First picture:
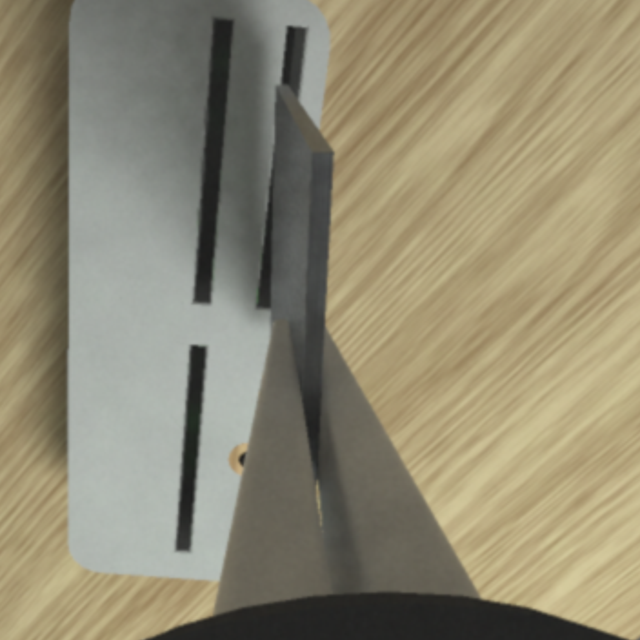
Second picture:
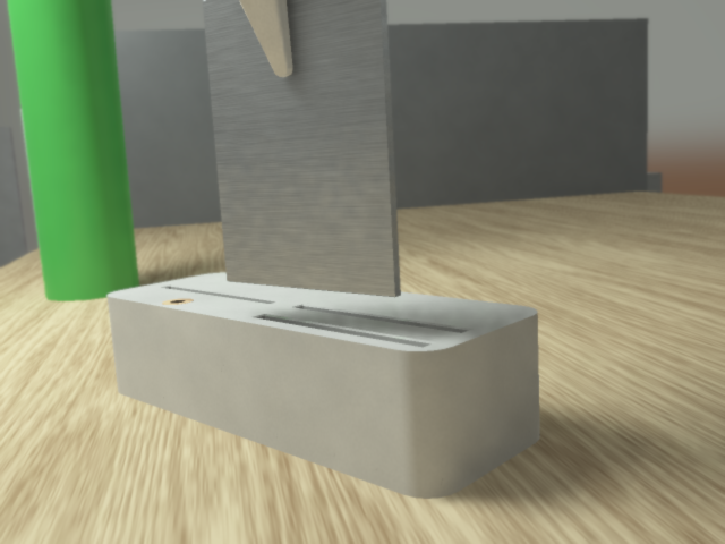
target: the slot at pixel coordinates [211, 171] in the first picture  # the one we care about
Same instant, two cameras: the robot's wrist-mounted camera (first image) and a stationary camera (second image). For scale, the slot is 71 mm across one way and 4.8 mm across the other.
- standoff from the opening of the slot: 11.4 mm
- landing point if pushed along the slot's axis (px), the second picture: (308, 324)
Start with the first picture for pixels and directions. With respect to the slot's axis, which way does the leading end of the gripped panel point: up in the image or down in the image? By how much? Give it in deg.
0 degrees
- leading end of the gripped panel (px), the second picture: (306, 288)
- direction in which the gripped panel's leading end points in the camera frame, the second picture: [0.06, 0.99, 0.16]
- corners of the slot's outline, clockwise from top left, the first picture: (213, 18), (233, 20), (210, 303), (192, 302)
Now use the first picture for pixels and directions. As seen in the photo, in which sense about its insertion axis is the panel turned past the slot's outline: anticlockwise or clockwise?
anticlockwise
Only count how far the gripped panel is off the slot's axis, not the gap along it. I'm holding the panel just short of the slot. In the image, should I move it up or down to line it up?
up
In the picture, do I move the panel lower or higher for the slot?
Move it higher in the picture.
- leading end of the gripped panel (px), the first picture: (277, 232)
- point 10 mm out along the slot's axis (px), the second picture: (371, 285)
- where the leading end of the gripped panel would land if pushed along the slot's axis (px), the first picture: (275, 220)
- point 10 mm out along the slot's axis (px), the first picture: (210, 179)
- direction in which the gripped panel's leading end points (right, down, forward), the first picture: [0.00, -0.41, 0.91]
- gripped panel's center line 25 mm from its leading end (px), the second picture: (300, 206)
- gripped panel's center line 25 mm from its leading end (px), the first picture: (283, 263)
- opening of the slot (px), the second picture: (373, 316)
